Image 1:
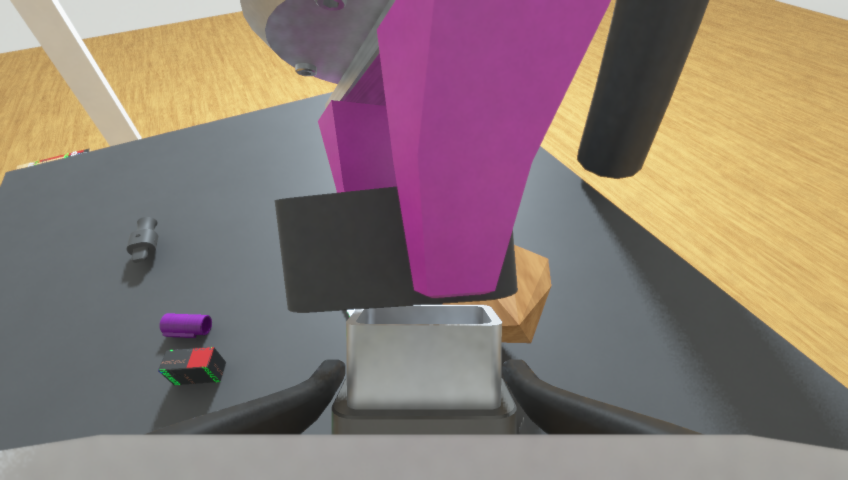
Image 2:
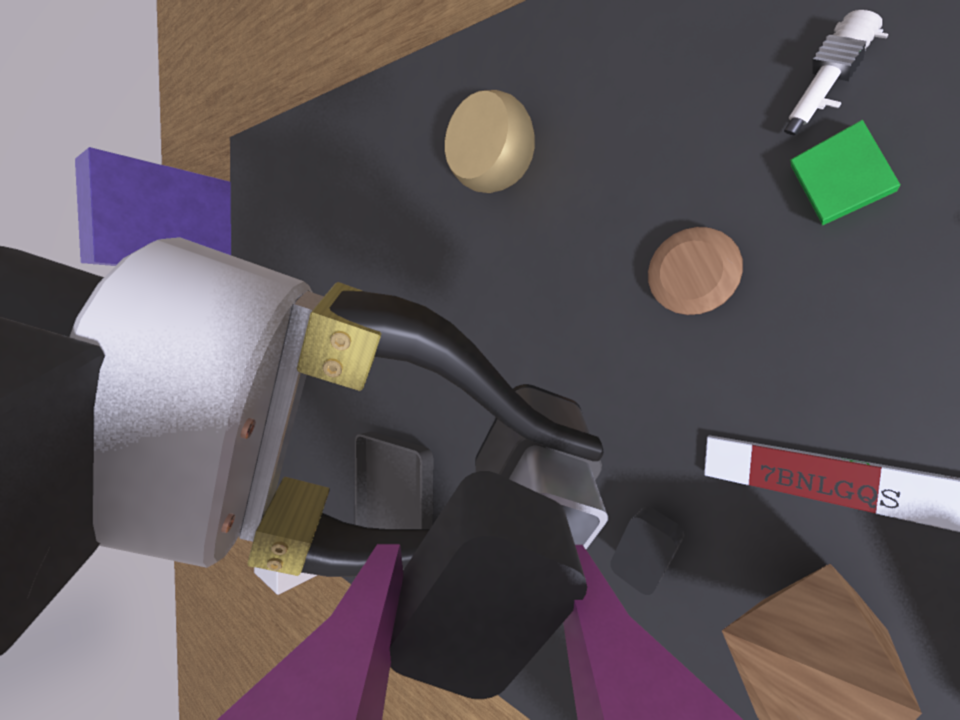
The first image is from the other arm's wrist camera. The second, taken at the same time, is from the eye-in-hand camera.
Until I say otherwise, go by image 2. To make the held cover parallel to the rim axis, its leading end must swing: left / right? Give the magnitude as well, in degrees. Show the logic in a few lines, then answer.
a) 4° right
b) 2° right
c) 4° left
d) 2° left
Leading end at (481,548)
20 mm back along its center line: (483,616)
If it were straight, that would be at (481,621)
The difference has a component of 2.7 px right
At about 4.33 px/mm, that's 2.7 / 4.33 = 0.6 mm
Its tail end leans asin(0.6 / 20) = 2° that way, so its leading end points left
Answer: b
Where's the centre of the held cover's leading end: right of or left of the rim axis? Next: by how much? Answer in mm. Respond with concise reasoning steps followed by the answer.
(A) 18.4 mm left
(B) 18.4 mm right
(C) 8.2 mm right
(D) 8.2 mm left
Leading end at (481,548), rim at (544,547)
Gap along the axis ≈ 10.7 mm
Pushed straight on, it lands at (480,518)
Its miss has a component of 60.8 px left
Scale that way ≈ 3.31 px/mm
Offset = 60.8 / 3.31 = 18.4 mm
Answer: A
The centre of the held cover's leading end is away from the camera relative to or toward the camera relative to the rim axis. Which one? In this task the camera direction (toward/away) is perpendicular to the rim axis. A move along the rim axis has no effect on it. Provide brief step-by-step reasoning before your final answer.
Image 2: leading end at (481,548), rim at (544,547)
Image 1: leading end at (407,290), rim at (424,313)
Let g be the gap along the axis, d the offset away from image 2's camera, and s the offset to the right in image 2
s ≈ -18.4 mm
In image 2 it looks -1.6 mm out along the axis: 0.77 g + 0.63 d + 0.05 s = -1.6
In image 1 it looks -3.8 mm across the axis (right is positive): 0.88 d - 0.47 s = -3.8
Solving: g = 10.7 mm, d = -14.1 mm
Answer: toward
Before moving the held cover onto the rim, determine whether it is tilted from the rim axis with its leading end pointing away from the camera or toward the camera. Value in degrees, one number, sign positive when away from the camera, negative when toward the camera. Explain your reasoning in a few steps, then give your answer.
If it were straight, the held cover would be seen about 50° from end-on
It's seen about 45° from end-on
Its tail end leans 50 - 45 = 5° toward the camera, so its leading end points away from the camera
Answer: 5
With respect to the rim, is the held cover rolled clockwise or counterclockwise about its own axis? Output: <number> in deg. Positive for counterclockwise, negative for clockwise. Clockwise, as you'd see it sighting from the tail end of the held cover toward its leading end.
-7
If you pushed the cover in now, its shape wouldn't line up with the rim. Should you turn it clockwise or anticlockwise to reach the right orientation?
Turn it anticlockwise.
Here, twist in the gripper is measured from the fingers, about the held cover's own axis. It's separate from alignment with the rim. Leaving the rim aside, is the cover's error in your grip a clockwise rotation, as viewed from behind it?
Yes
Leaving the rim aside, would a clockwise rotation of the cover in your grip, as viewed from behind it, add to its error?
Yes
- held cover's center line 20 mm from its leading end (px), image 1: (398,201)
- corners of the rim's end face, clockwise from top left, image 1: (358,304), (489,304), (504,325), (343,325)
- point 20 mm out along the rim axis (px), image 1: (424,243)
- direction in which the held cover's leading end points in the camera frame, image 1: [0.10, 0.99, 0.07]
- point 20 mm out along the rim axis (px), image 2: (554,610)
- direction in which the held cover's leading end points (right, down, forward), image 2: [-0.02, -0.36, 0.93]
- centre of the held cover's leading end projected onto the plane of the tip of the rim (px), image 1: (407,337)
